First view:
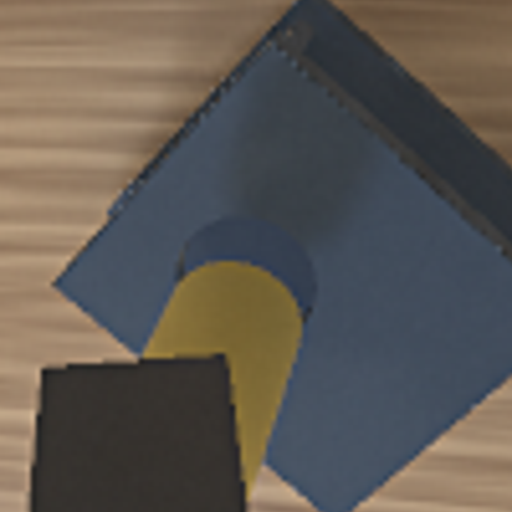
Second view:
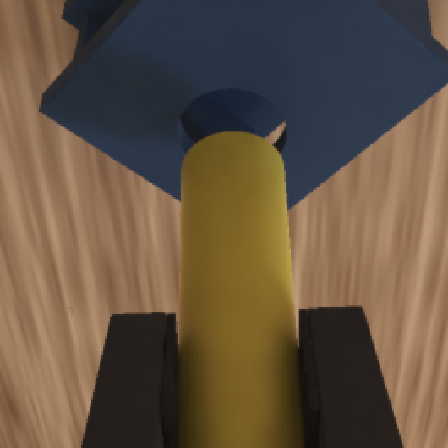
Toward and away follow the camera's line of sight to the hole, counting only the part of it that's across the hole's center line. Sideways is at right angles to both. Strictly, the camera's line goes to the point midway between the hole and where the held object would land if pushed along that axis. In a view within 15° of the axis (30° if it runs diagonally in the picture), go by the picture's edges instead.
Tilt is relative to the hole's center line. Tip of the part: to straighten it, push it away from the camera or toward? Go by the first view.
Away
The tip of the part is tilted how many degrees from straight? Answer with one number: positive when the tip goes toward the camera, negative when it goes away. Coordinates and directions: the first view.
+3°
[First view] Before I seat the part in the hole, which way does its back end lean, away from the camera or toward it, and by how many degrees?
Away from the camera, by 3 degrees.
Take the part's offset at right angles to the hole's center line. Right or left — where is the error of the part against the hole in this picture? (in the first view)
Right
